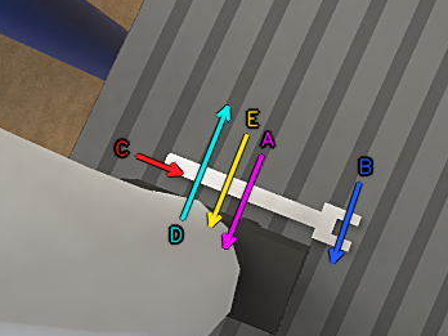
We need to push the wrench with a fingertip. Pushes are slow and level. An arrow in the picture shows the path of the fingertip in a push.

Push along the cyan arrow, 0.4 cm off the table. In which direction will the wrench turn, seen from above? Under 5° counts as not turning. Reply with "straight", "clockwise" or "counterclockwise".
clockwise
